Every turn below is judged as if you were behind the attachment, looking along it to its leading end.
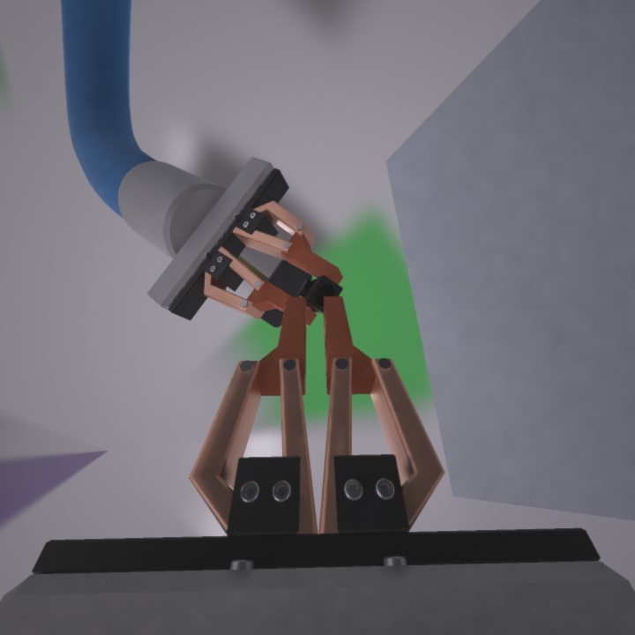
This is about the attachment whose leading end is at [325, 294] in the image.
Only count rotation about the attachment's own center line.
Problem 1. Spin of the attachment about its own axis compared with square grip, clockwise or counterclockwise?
Clockwise
